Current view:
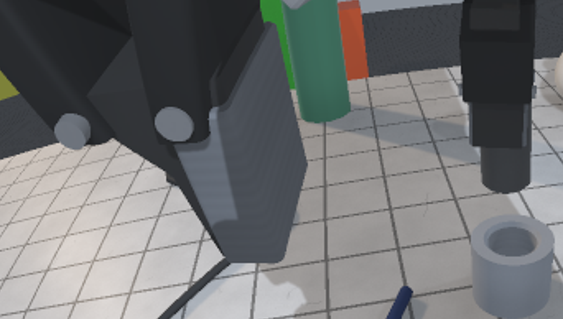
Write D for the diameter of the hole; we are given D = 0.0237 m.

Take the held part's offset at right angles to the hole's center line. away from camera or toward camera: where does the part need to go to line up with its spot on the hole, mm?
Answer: away from camera, 7 mm
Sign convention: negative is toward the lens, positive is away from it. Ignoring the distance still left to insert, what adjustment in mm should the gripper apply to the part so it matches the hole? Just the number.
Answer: 7
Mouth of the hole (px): (512, 238)
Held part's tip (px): (506, 183)
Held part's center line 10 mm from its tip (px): (505, 162)
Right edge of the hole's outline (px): (537, 238)
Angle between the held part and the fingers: 4°
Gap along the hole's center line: 35 mm
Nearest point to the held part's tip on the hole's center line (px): (513, 175)
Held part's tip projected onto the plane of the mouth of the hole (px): (505, 247)
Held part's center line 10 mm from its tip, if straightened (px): (506, 163)
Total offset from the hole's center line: 8 mm
